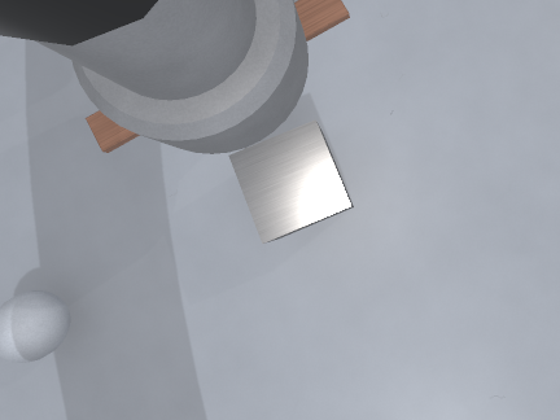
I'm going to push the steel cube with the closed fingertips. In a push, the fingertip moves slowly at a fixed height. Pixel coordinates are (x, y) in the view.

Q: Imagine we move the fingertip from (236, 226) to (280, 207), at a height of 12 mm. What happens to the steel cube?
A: It slides, and turns counterclockwise by about 10° (seen from above).
